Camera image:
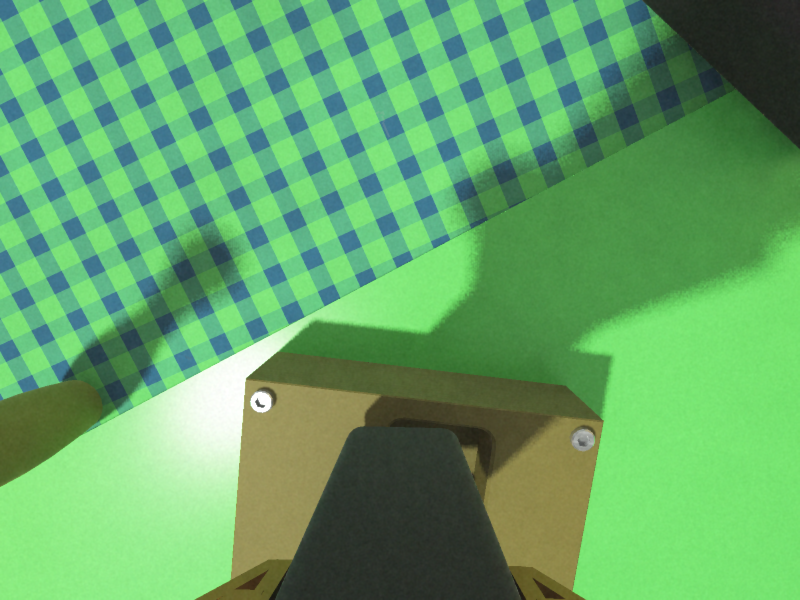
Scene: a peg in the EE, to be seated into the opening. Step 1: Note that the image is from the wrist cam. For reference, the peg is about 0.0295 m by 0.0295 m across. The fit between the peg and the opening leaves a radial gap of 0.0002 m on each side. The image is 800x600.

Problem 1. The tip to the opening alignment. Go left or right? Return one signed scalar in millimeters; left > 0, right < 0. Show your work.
Tip at [401, 482], opening at [435, 475]
Gap along the axis ≈ 9.1 mm
Pushed straight in, it lands at [402, 465]
Its miss has a component of 32.3 px left
Scale that way ≈ 3.55 px/mm
Offset = 32.3 / 3.55 = 9.1 mm
=> -9.1
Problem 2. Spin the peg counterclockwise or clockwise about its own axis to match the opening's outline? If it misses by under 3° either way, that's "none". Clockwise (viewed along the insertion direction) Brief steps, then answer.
Across its tip, its midline runs from [350, 481] to [453, 483]
Matched to the opening, that would run from [350, 476] to [453, 488]
So it's rolled about 6° counterclockwise
=> Clockwise
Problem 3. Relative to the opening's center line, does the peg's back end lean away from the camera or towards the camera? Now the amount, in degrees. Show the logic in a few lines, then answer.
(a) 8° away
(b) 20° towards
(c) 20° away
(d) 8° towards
Tip at [401, 482]
30 mm back along its center line: [400, 542]
If it were straight, that would be at [399, 563]
The difference has a component of 20.0 px towards the camera
At about 4.71 px/mm, that's 20.0 / 4.71 = 4.2 mm
Its back end leans asin(4.2 / 30) = 8° that way, so its tip points away from the camera
=> d
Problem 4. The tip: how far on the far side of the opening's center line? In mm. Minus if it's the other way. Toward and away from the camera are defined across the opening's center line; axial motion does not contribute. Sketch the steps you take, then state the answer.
Tip at [401, 482], opening at [435, 475]
Gap along the axis ≈ 9.1 mm
Pushed straight in, it lands at [402, 465]
Its miss has a component of 11.0 px towards the camera
Scale that way ≈ 3.35 px/mm
Offset = 11.0 / 3.35 = 3.3 mm
=> -3.3
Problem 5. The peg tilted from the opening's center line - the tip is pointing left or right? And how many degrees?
1° left
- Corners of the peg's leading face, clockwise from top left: [351, 429], [454, 431], [452, 536], [348, 533]
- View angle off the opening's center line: 29°
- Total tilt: 8°
